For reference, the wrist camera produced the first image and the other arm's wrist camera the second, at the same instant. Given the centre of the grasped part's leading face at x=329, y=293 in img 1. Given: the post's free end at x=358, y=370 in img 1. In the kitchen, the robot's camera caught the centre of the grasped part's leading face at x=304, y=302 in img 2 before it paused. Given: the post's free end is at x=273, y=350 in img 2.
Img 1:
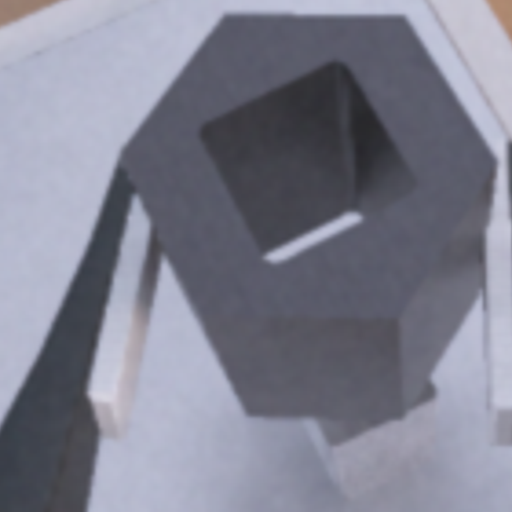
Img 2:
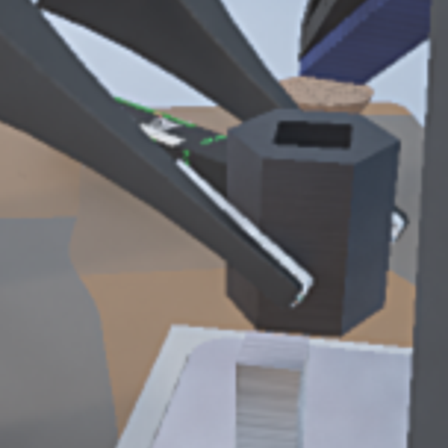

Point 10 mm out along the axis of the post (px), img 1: x=354, y=342
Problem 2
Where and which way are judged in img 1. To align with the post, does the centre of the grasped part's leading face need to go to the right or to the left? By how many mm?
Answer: Right, 2 mm
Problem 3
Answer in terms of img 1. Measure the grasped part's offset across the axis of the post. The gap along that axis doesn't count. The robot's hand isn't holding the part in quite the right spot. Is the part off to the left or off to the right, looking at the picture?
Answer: It's off to the left.
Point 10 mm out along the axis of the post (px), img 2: x=275, y=303
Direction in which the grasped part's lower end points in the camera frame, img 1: [-0.01, 0.46, 0.89]
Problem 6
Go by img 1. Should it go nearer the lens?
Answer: Yes
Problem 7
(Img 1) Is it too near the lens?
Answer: No
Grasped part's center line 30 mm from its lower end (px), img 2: x=313, y=146
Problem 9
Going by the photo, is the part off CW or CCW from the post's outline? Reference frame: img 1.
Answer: It's off 2.1° CCW.
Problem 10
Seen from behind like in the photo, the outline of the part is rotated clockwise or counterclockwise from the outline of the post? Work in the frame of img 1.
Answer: counterclockwise
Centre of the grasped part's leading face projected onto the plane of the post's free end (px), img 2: x=301, y=353
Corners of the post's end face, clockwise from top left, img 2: x=246, y=331, x=310, y=337, x=302, y=370, x=235, y=363
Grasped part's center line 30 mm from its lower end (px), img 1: x=308, y=169
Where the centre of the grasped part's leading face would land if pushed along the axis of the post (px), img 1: x=335, y=326
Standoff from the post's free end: 11 mm
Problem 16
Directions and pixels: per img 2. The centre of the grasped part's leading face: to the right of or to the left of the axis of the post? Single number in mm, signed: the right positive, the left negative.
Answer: 5
